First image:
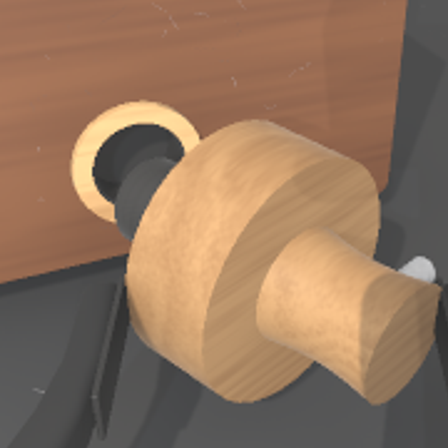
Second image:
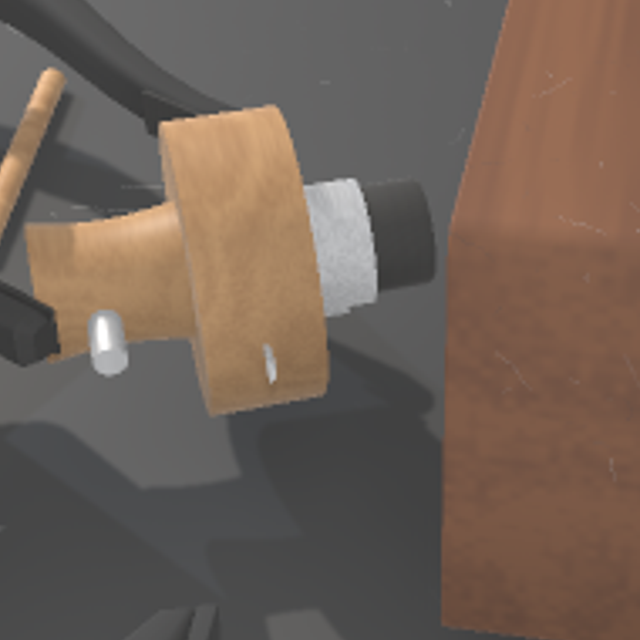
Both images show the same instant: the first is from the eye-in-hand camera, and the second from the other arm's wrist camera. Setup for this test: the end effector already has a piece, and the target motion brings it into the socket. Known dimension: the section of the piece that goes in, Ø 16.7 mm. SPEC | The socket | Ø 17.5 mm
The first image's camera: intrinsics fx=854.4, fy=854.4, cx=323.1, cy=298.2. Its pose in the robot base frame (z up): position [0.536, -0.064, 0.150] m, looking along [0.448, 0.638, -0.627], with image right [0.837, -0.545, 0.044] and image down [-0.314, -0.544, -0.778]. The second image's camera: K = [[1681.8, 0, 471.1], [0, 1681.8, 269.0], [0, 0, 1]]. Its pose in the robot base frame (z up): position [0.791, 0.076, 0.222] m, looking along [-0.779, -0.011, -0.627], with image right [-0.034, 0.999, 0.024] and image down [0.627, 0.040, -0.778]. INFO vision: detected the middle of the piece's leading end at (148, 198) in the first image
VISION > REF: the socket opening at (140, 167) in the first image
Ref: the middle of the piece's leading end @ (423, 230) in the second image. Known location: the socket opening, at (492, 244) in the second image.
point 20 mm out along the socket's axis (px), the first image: (174, 220)
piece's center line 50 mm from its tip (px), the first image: (362, 320)
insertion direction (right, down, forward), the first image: [-0.45, -0.58, 0.68]
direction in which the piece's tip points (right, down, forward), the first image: [-0.77, -0.44, 0.46]
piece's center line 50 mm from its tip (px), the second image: (95, 284)
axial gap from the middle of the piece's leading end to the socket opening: 11 mm
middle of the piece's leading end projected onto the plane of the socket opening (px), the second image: (493, 237)
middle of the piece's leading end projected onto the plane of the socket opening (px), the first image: (130, 170)

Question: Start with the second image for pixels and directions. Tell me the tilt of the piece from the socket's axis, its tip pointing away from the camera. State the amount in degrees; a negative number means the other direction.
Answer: +19

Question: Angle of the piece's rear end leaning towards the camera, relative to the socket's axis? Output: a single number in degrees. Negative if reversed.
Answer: +19

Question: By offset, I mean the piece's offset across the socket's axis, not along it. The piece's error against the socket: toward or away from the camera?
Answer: Away

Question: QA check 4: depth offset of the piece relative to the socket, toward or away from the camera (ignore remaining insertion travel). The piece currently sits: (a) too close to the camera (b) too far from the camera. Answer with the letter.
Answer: b

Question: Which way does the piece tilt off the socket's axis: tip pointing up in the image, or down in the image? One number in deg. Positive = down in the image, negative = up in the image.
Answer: -15

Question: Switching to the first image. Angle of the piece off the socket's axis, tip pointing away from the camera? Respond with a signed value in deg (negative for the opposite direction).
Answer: -11

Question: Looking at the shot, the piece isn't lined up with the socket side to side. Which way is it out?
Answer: Left
